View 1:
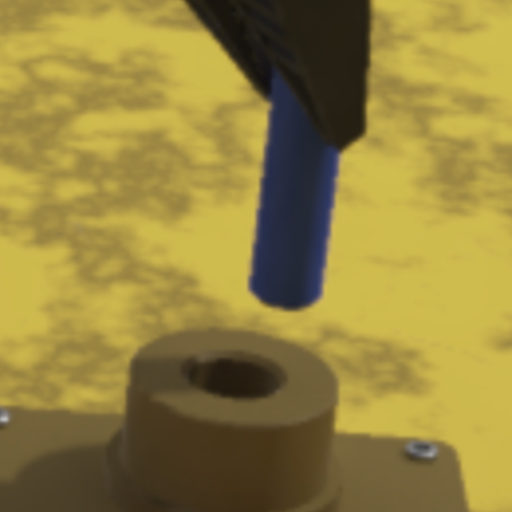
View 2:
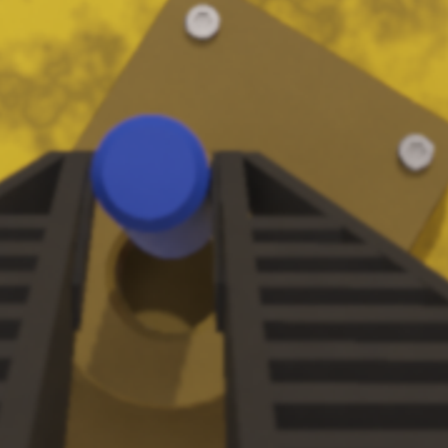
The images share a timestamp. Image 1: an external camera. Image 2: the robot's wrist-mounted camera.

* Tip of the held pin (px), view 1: (284, 298)
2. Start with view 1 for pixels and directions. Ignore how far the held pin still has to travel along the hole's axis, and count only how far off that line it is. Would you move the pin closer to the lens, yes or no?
Yes
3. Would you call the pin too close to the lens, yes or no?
No
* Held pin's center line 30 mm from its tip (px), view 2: (152, 176)
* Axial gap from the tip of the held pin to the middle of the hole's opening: 10 mm
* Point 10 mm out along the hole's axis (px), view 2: (165, 271)
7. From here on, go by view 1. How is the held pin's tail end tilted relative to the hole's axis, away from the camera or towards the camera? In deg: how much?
Away, 1 deg
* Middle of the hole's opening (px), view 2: (169, 275)
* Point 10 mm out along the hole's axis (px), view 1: (242, 307)
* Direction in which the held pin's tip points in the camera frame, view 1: [-0.07, 0.92, 0.39]
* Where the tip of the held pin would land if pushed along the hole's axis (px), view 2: (175, 216)
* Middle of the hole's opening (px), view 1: (234, 374)
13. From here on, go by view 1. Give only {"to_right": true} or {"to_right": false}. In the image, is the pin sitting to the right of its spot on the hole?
{"to_right": true}
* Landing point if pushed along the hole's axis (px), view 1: (275, 367)
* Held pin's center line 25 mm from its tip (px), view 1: (305, 124)
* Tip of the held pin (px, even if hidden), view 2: (171, 209)
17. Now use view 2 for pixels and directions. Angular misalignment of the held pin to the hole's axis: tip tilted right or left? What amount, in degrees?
Right, 1 deg
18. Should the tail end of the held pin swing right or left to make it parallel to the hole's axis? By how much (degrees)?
Right, 1 deg
